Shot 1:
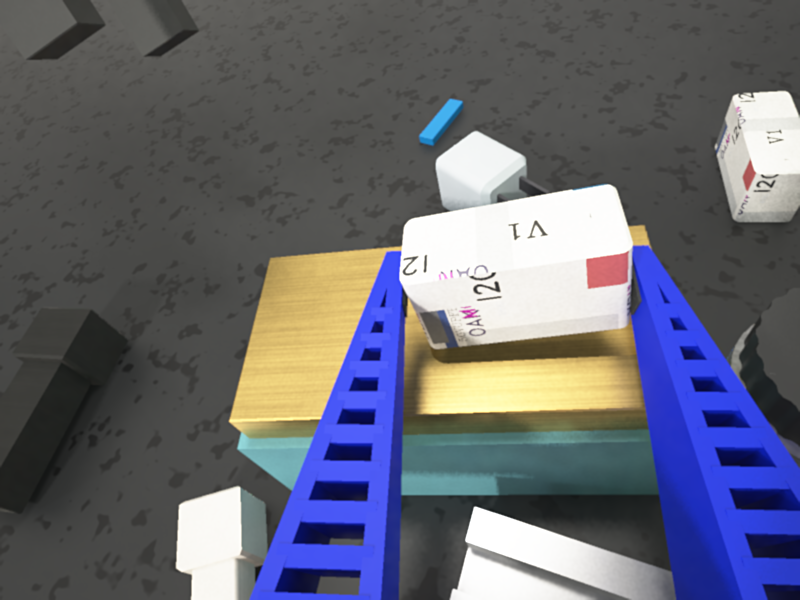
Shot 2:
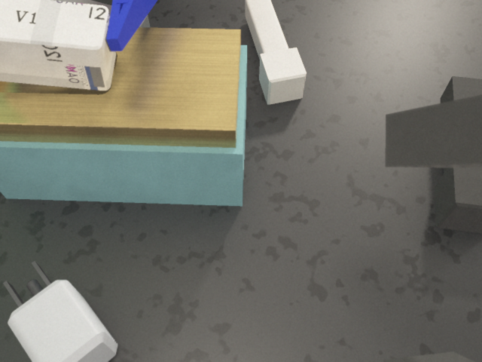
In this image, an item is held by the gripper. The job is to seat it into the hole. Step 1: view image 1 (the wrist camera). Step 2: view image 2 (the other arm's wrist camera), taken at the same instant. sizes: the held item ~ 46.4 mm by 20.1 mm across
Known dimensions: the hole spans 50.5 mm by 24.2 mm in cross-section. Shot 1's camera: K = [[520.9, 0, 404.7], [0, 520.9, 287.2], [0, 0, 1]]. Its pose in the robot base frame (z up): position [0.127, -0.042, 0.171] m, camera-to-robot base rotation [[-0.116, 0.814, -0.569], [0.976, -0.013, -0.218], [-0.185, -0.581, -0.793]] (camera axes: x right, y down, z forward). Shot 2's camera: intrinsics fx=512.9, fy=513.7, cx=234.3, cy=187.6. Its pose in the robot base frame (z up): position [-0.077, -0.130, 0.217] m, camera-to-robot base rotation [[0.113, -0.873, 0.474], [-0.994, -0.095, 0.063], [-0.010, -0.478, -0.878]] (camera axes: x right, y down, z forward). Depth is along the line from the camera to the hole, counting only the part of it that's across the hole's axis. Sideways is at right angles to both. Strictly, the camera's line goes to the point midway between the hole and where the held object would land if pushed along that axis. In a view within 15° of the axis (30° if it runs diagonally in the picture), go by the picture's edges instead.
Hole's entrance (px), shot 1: x=531, y=316
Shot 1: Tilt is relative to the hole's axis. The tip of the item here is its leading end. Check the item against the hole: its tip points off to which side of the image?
Right
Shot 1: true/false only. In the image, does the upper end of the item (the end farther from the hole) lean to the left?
true
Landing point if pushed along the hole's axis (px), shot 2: x=57, y=71
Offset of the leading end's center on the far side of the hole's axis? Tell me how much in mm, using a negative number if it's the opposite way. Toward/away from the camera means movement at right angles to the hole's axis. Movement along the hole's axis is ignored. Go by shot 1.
0.6
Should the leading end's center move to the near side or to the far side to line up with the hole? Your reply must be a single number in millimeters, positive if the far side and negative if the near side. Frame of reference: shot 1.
-0.6
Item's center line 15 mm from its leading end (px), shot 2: x=45, y=40
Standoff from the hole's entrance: 3.3 mm
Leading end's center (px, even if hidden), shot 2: x=54, y=65
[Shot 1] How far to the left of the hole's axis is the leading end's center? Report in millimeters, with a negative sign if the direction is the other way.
2.2
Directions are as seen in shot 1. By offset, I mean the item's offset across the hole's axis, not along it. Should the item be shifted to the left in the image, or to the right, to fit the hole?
It should be shifted to the right.
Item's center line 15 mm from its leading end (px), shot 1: x=513, y=267
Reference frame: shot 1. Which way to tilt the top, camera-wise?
Toward the camera.
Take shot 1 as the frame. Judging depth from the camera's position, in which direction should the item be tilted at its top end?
Toward the camera's position
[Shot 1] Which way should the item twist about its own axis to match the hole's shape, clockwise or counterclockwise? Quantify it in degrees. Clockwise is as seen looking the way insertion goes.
0.0 degrees
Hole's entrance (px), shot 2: x=52, y=69
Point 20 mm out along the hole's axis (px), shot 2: x=35, y=33
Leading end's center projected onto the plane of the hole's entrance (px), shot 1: x=522, y=314
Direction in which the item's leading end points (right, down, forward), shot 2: [-0.10, 0.40, 0.91]
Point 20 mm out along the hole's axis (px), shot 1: x=531, y=267
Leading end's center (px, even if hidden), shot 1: x=522, y=307
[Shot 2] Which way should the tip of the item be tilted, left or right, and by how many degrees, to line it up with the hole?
Right, 3.3 degrees
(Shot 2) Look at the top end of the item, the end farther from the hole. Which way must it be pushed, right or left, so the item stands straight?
Left
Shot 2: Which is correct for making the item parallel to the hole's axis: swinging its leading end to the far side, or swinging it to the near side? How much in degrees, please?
7.1 degrees to the near side
